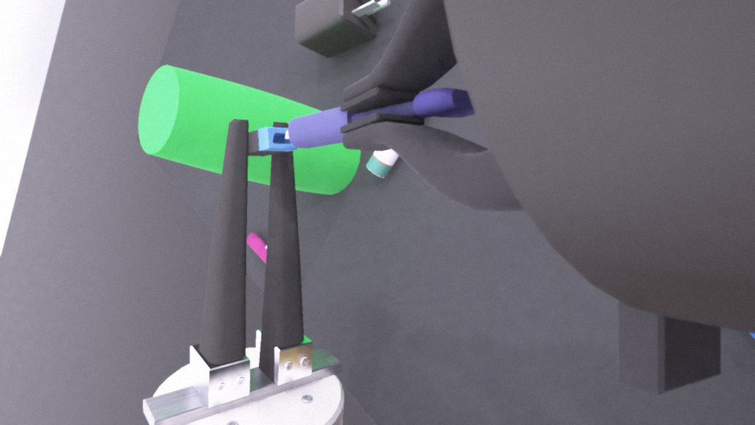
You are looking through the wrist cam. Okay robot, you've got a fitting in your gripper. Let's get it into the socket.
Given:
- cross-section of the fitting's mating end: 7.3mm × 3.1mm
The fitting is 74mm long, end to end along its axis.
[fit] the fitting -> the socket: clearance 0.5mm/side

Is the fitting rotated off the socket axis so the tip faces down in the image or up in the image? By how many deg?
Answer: up, 1°
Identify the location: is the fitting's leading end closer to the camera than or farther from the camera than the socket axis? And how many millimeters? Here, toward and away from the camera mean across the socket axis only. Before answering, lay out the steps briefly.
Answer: Tip at (292, 135), socket at (282, 138)
Gap along the axis ≈ 9.8 mm
Pushed straight in, it lands at (279, 138)
Its miss has a component of 3.2 px closer to the camera
Scale that way ≈ 2.4 px/mm
Offset = 3.2 / 2.4 = 1.3 mm
So: closer, 1.3 mm
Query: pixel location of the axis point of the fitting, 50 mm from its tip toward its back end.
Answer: (396, 114)
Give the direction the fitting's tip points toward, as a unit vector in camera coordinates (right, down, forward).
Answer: [-0.71, 0.00, 0.70]
